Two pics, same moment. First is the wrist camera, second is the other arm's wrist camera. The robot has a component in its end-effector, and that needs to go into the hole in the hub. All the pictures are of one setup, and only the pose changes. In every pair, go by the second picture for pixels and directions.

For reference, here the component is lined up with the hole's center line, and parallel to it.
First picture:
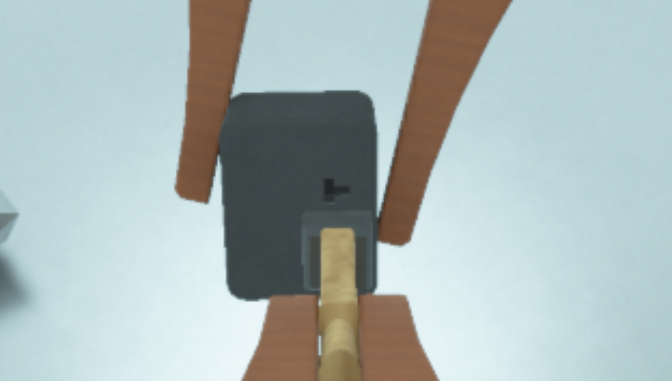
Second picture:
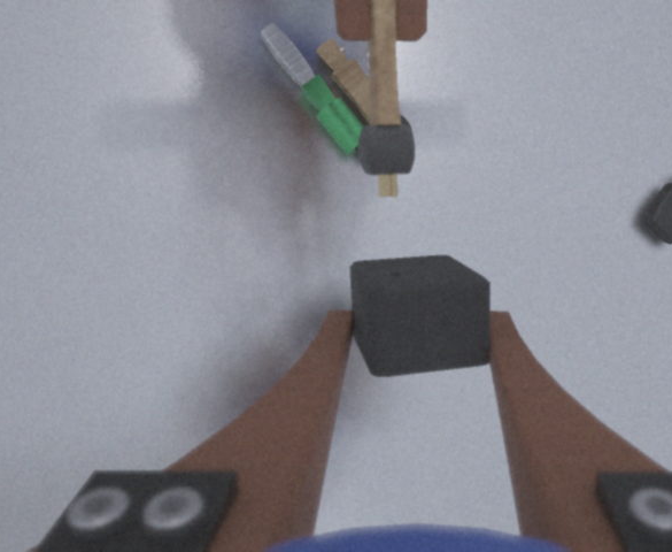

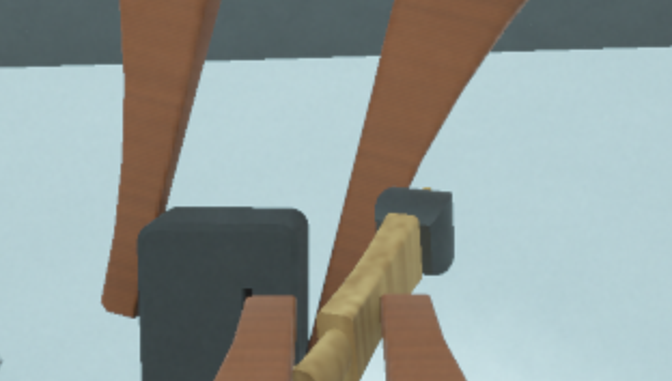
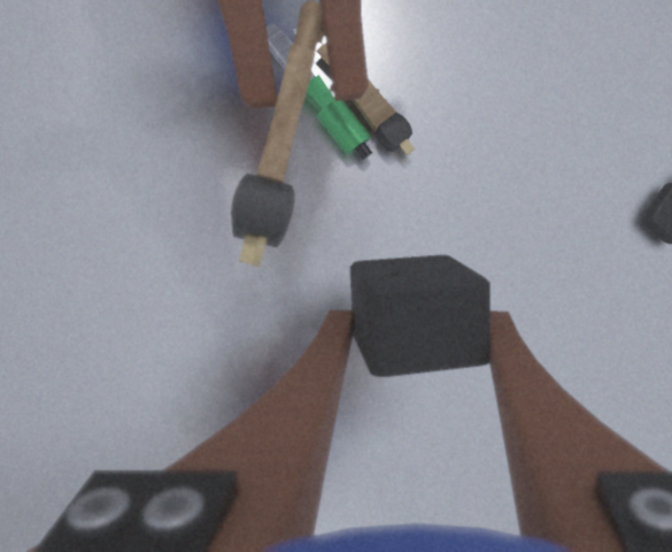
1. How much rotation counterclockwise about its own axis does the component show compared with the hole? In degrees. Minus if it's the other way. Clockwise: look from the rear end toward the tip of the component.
0

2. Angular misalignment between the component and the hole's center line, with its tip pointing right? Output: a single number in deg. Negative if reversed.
-16

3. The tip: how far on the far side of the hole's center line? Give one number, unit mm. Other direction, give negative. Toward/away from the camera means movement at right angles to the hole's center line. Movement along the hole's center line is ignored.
-19.8
